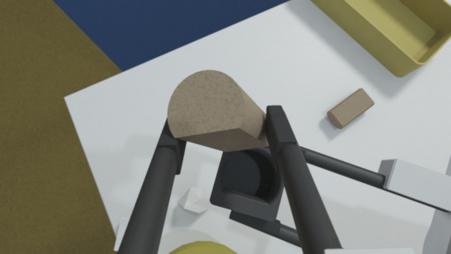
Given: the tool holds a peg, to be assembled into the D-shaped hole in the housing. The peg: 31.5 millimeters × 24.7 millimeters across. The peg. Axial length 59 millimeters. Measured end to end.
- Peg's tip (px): (245, 133)
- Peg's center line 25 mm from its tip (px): (231, 125)
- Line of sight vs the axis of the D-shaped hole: 6°
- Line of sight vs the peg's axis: 18°
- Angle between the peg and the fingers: 43°
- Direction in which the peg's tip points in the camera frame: [0.32, 0.18, 0.93]
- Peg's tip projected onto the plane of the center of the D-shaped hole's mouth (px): (244, 134)
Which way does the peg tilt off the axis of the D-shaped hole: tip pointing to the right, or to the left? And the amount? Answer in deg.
18° right
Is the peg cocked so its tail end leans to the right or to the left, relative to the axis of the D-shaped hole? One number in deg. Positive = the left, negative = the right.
18
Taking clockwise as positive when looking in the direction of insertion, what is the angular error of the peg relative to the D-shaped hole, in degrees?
-22°
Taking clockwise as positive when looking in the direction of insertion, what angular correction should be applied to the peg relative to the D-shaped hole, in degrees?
22°
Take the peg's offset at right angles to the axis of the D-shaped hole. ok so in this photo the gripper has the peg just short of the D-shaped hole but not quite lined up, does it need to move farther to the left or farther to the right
farther to the right
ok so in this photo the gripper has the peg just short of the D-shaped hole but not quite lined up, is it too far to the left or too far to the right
too far to the left
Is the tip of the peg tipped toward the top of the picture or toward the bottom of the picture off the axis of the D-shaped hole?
Down
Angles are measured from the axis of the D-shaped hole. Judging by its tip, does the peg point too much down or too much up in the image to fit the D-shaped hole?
down
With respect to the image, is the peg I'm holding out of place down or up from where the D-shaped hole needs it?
up
